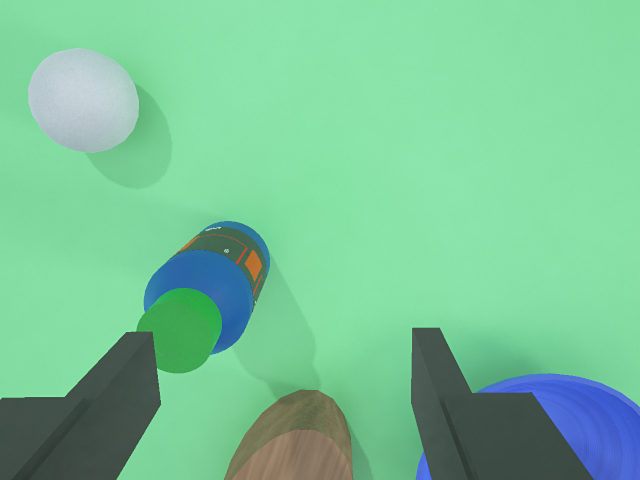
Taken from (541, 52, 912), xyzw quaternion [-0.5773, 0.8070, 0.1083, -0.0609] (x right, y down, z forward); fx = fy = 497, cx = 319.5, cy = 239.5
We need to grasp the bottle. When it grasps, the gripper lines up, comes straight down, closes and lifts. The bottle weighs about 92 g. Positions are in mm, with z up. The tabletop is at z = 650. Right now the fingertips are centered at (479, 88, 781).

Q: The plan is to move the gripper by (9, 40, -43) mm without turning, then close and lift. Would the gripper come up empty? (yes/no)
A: no

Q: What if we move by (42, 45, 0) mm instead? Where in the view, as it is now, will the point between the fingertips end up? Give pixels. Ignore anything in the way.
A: (82, 279)

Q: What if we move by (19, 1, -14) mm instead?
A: (263, 288)
